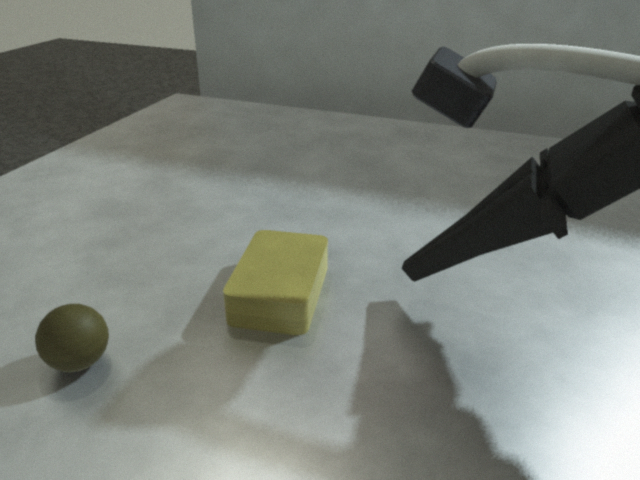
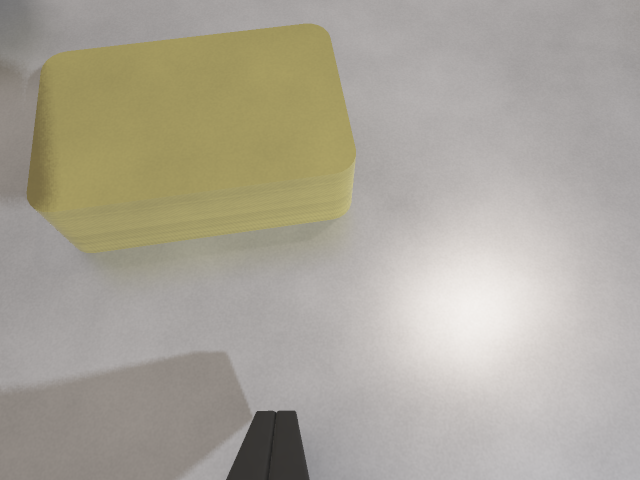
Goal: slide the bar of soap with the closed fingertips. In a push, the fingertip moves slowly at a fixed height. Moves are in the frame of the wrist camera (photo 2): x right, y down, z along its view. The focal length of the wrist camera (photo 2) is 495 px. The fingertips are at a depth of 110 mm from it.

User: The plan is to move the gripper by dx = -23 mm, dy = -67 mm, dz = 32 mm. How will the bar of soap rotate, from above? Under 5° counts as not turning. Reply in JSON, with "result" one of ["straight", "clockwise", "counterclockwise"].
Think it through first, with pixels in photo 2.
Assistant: The push goes from [278, 432] to [206, 155].
In photo 2, it goes mostly up.
The center of mass is at [201, 136]. Projected to the push's height, it's at [195, 121].
The push's line passes through the center of mass.
Pushing up, through the center of mass, slides it with almost no turn.
Answer: {"result": "straight"}
